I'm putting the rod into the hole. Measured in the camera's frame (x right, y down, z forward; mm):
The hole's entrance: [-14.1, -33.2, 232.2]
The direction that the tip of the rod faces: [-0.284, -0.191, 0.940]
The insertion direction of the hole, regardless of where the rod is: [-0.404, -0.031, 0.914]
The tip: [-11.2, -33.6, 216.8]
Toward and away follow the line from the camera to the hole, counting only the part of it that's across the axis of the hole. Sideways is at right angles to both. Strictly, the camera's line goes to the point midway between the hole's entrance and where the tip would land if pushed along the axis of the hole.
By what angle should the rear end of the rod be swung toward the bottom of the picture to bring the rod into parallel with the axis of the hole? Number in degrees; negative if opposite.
-7
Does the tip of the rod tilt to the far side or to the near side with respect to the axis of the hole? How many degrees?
10 deg to the far side
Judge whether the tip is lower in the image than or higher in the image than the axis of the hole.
higher
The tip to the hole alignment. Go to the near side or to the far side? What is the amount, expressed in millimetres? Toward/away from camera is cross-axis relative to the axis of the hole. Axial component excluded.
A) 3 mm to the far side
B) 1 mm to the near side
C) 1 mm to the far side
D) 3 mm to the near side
A
